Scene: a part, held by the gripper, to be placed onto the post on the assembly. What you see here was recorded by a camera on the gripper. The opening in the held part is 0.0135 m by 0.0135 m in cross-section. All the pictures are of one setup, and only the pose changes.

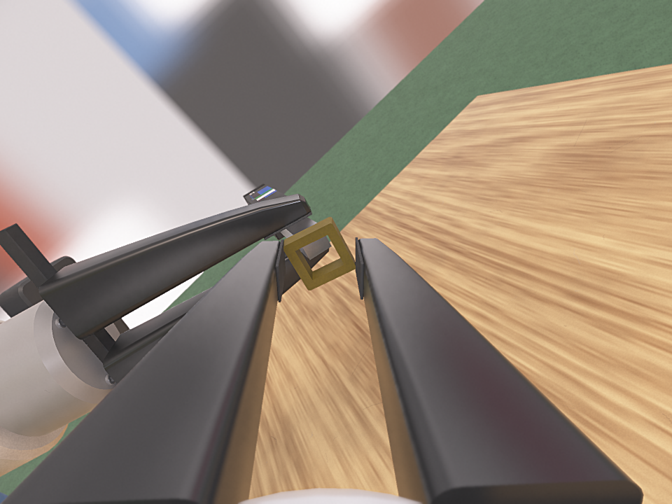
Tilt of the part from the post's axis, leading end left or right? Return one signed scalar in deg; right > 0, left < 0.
+15

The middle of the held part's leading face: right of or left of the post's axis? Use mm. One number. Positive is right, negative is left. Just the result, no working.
+0.4

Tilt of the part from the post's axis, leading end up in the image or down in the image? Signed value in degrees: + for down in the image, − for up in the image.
-10

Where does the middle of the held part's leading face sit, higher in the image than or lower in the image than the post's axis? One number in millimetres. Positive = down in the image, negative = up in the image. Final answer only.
+1.9
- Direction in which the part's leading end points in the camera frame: [-0.03, -0.39, 0.92]

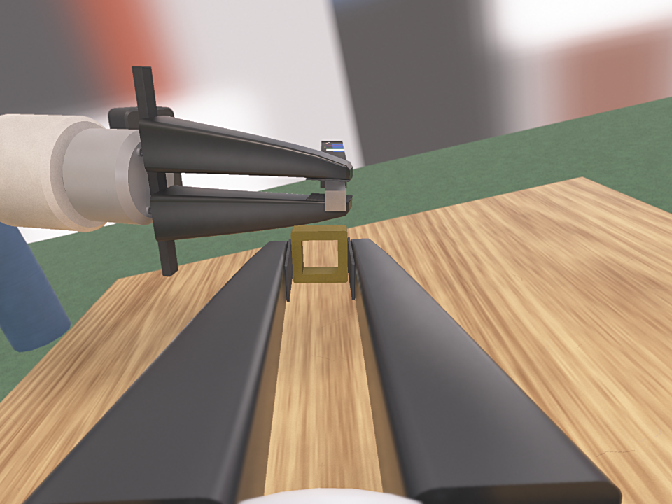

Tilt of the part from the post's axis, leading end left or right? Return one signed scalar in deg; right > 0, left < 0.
+1

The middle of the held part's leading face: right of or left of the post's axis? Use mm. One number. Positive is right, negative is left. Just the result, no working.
-6.8

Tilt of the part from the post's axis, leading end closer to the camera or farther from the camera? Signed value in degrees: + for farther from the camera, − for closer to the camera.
+2

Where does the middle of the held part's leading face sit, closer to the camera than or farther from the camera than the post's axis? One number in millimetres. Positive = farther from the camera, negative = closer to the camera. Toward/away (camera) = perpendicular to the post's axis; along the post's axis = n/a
+5.2
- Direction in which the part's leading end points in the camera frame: [0.01, -0.34, 0.94]

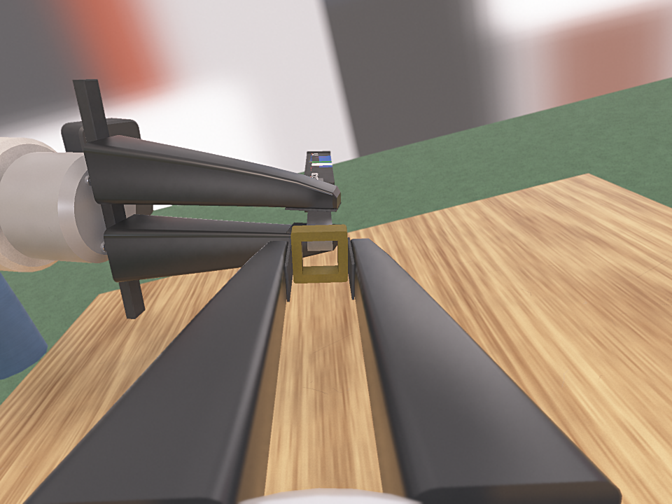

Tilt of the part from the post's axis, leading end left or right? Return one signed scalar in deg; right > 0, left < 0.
0

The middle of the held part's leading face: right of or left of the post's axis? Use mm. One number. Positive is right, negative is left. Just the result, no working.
0.0

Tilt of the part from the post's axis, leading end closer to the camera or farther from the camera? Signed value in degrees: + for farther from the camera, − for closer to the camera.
0

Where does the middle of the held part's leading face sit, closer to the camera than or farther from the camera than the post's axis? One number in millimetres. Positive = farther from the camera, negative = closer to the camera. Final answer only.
0.0
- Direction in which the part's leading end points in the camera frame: [-0.03, -0.39, 0.92]

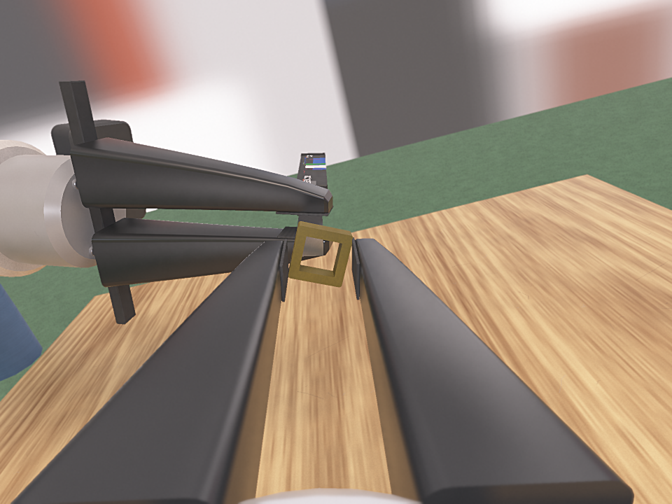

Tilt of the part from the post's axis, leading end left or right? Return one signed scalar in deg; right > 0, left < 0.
-2

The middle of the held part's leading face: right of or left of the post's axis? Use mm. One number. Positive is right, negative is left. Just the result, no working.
+3.8

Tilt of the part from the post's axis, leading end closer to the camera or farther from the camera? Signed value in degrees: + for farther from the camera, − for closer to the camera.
+6
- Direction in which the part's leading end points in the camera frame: [-0.08, -0.28, 0.96]

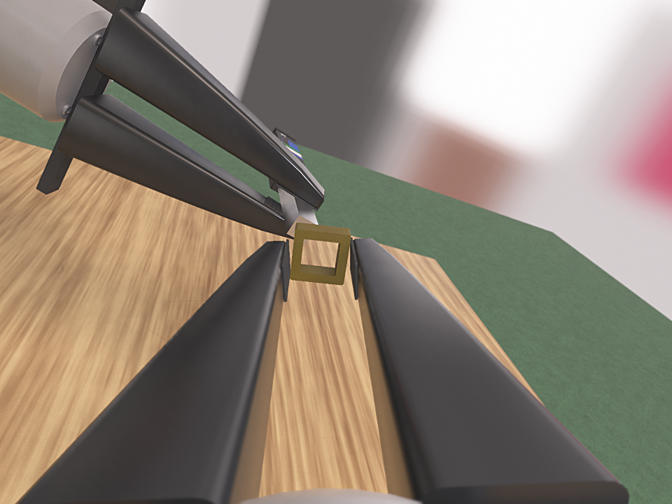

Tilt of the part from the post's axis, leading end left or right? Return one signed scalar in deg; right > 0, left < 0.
+7

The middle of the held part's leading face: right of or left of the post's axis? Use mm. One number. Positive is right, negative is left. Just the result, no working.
+4.4

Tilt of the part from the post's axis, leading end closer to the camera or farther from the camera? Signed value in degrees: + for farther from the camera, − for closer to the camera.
+7

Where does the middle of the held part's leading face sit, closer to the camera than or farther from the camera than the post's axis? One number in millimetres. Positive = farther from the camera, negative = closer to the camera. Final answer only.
-4.4
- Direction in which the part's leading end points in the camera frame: [-0.03, -0.39, 0.92]
